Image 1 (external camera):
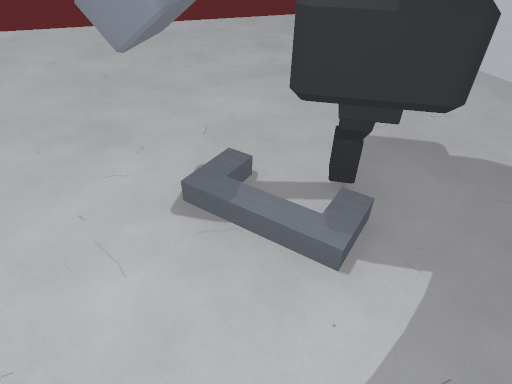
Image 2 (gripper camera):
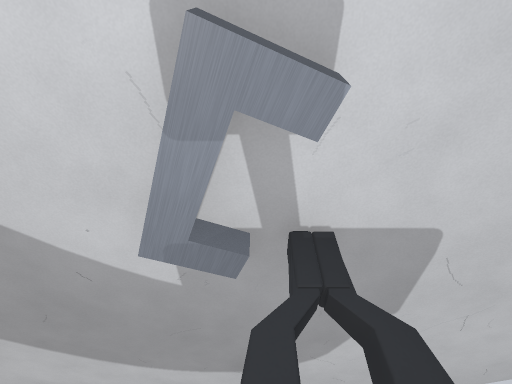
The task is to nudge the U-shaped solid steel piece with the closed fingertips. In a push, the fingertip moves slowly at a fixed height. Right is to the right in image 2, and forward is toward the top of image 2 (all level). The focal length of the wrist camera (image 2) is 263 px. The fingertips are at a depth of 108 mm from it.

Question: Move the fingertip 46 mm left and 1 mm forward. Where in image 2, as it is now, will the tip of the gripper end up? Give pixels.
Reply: (195, 240)

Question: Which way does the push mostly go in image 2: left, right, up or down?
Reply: left

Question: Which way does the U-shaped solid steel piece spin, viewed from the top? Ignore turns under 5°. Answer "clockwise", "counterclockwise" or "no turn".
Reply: clockwise
